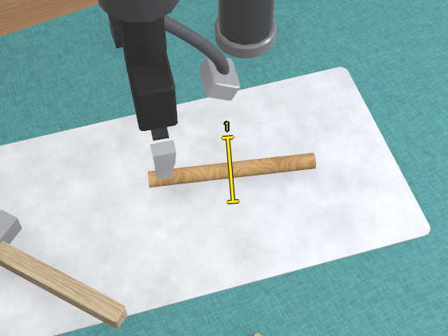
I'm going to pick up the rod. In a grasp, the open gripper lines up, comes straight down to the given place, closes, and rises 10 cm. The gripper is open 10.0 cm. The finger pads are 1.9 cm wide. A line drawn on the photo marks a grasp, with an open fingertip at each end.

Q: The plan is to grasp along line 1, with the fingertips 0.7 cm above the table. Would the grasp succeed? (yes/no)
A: yes
